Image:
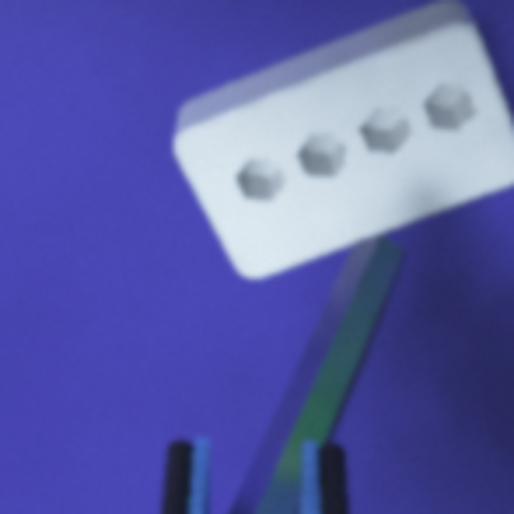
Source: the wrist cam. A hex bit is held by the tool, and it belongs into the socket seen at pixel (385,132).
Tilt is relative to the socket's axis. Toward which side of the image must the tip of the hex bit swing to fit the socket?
Left
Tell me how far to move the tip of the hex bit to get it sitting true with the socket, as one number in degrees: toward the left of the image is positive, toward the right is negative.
20°
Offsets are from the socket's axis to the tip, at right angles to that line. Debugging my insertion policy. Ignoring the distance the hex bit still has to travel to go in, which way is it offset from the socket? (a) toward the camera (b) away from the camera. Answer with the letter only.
b
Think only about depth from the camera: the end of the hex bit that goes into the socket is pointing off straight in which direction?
Toward the camera
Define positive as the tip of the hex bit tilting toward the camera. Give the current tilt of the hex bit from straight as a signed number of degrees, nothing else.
5
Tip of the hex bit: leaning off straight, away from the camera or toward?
Toward
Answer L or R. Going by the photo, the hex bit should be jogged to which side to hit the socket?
R
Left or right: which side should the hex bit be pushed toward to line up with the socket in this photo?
right
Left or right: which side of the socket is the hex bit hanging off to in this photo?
left
